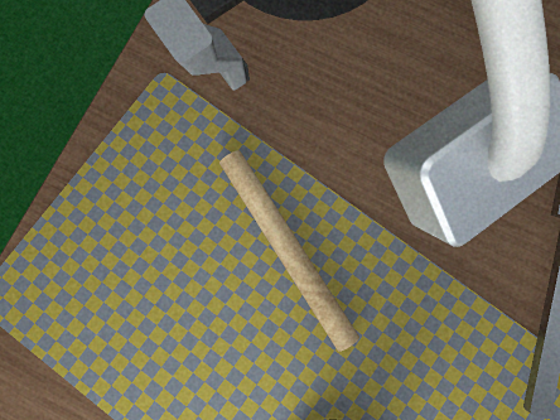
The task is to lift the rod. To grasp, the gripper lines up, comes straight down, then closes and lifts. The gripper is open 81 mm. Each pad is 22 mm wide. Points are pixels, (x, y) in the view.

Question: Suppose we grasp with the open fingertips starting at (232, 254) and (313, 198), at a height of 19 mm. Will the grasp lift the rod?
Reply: No.
